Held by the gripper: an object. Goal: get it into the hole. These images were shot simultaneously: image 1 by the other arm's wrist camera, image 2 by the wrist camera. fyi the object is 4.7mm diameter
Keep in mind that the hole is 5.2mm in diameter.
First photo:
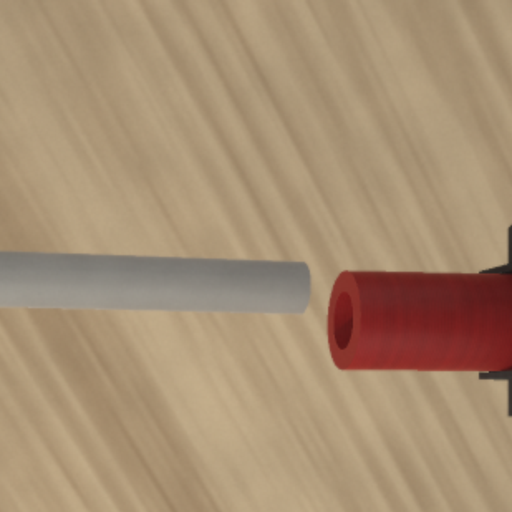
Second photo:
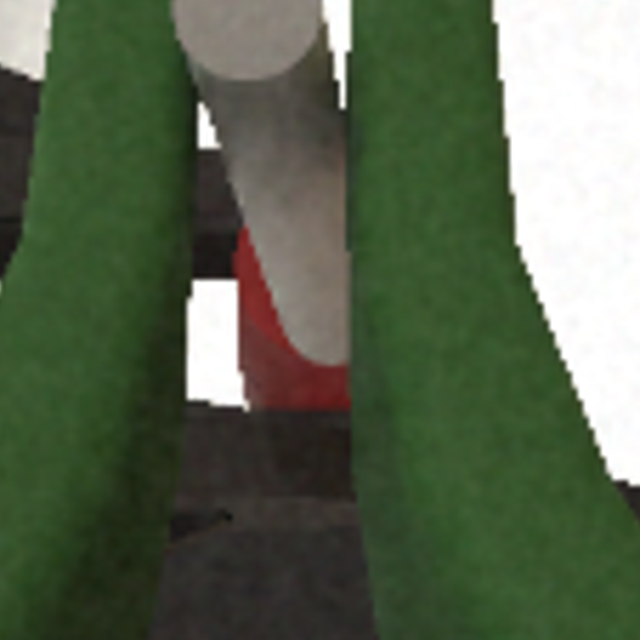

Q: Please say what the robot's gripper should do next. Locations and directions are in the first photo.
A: Tilt the object's back end 4° away from the camera, pivoting on its tip. Move the object 2.8 mm down in the image. Then slide it straight in.
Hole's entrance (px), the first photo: [343, 320]
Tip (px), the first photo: [301, 288]
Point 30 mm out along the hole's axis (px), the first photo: [3, 315]
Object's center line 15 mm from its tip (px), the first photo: [135, 283]
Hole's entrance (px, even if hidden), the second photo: [329, 264]
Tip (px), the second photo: [331, 311]
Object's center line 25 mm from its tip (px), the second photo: [300, 196]
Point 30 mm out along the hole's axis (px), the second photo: [344, 116]
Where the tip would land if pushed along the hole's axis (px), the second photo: [330, 326]
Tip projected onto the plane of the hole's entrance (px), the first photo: [342, 289]
